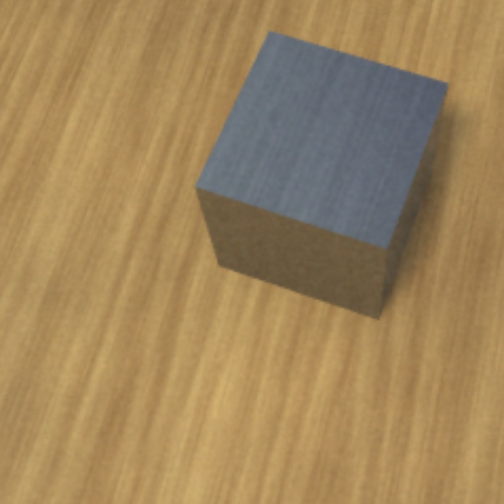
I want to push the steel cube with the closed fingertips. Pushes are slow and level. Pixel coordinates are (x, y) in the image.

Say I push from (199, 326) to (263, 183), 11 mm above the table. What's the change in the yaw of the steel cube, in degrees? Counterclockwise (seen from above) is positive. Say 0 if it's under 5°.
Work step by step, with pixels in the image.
In the image, it goes mostly up.
The center of mass is at (325, 180). Projected to the push's height, it's at (326, 197).
The push's line passes left of the center of mass.
Pushing up, left of the center of mass, turns it clockwise.
Answer: -28
